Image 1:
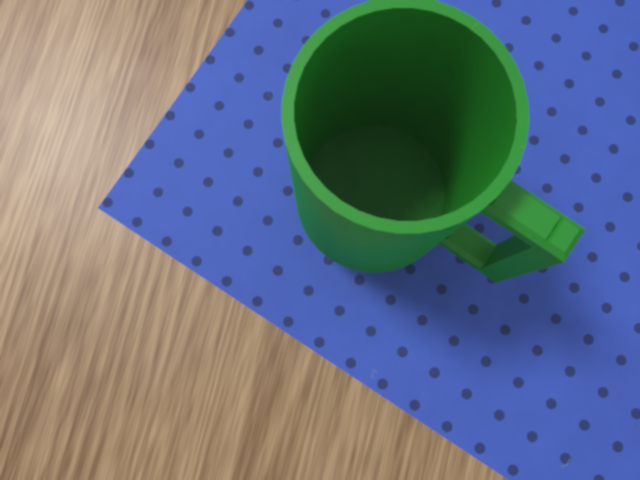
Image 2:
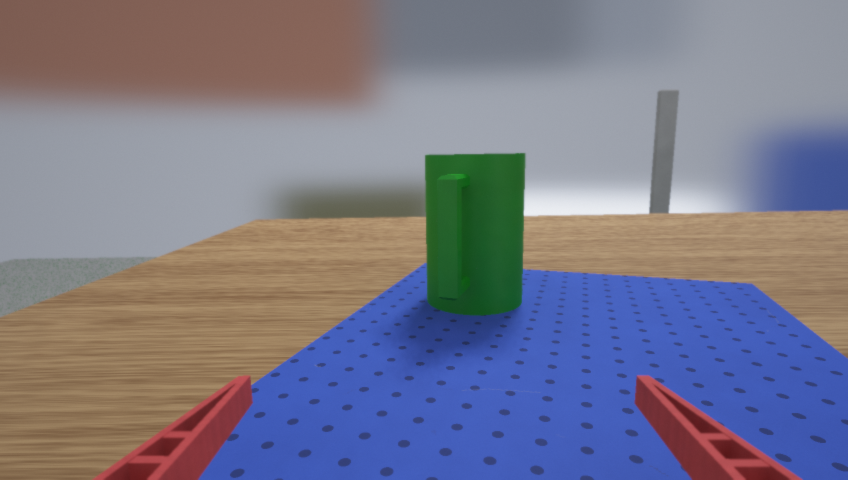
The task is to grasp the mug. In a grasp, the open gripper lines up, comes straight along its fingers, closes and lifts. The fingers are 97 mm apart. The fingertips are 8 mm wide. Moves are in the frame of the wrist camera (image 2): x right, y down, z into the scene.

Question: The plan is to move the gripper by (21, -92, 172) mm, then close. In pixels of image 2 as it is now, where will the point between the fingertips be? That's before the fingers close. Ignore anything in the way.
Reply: (464, 153)

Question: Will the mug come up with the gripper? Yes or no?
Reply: No

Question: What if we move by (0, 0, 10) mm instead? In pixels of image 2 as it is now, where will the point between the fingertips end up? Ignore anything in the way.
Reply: (439, 377)

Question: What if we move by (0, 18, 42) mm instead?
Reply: (436, 403)

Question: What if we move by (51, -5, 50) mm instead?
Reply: (576, 330)
